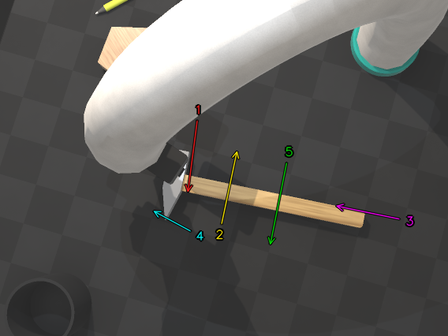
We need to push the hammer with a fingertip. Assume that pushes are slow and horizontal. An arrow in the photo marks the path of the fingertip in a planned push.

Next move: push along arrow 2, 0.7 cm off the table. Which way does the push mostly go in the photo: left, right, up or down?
up

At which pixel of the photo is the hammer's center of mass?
[189, 181]

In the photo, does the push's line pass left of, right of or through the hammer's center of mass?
Right of it

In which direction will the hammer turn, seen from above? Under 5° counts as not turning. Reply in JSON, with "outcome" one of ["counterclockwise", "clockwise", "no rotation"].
{"outcome": "counterclockwise"}
